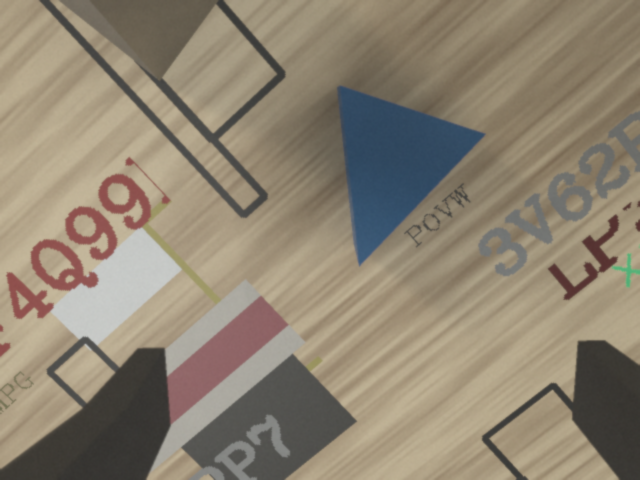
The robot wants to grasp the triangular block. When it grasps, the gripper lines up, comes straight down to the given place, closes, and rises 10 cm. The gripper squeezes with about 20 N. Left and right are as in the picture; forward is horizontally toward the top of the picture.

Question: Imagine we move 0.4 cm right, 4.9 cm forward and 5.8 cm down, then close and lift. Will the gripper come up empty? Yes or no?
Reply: No

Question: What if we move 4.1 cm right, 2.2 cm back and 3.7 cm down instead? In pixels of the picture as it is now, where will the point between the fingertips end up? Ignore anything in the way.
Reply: [507, 400]

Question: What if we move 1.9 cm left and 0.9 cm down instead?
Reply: [285, 366]

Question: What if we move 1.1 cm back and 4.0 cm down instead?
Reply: [358, 357]

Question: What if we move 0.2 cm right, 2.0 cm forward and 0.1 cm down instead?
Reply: [384, 291]

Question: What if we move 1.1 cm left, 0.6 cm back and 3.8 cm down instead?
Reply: [320, 343]

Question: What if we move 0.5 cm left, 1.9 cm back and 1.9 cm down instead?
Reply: [343, 421]
